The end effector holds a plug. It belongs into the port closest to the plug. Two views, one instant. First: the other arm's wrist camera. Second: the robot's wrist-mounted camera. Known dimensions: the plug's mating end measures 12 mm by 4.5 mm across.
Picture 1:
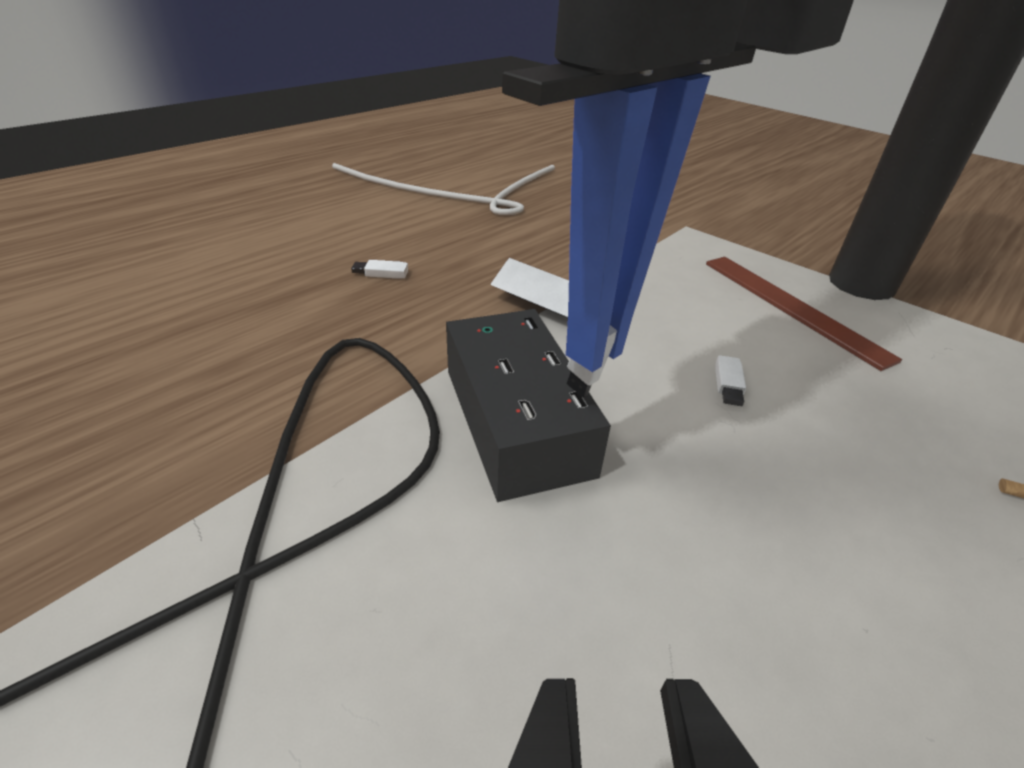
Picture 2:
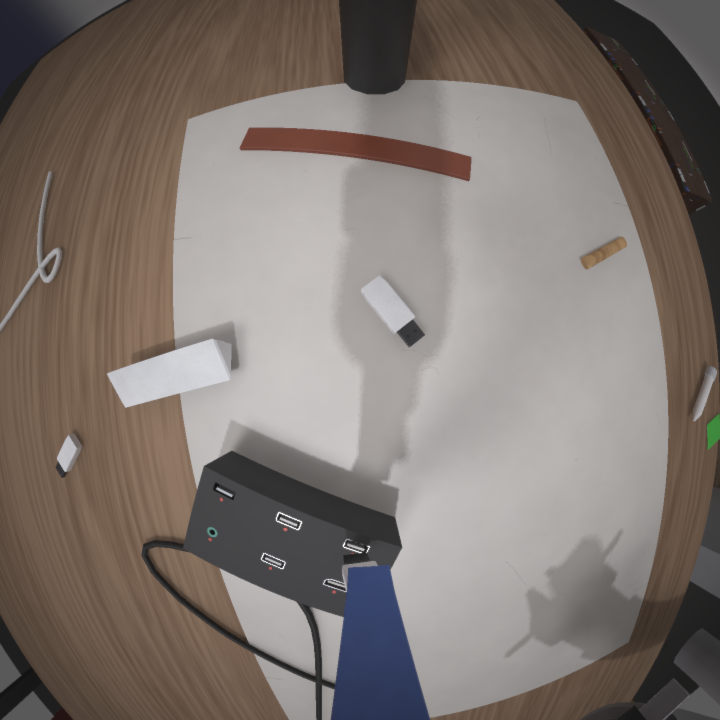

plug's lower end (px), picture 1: x=577, y=389
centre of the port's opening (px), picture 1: x=578, y=399
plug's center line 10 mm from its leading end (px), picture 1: x=581, y=376
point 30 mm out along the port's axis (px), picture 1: x=585, y=354
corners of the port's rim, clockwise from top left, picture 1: x=569, y=393, x=578, y=391, x=587, y=406, x=578, y=408
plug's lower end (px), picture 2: x=355, y=557
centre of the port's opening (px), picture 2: x=356, y=546
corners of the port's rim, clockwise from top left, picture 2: x=346, y=539, x=369, y=546, x=365, y=554, x=343, y=546
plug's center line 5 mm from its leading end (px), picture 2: x=356, y=562
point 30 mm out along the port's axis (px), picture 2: x=355, y=578
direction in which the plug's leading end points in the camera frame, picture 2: [-0.18, 0.04, 0.98]
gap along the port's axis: 8 mm
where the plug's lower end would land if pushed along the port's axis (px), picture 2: x=355, y=549
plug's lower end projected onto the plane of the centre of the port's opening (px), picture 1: x=575, y=400
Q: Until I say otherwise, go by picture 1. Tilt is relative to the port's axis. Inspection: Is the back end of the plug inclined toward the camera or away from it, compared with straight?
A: The back end is inclined 6° toward the camera.
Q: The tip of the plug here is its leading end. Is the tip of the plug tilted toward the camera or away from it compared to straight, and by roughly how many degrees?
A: Away from the camera, 6°
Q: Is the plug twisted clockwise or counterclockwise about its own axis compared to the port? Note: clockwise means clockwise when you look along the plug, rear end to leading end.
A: counterclockwise
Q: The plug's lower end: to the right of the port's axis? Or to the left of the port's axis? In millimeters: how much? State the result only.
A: left, 1 mm
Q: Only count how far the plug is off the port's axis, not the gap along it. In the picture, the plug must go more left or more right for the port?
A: More right
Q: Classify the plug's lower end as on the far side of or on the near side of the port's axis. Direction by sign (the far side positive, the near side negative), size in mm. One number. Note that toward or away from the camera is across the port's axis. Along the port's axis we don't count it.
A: -1
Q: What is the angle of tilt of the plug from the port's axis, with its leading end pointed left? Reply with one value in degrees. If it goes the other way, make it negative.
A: +8
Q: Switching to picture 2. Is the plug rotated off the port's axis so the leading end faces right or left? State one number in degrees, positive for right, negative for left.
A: -10
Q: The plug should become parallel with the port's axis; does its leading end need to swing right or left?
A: right
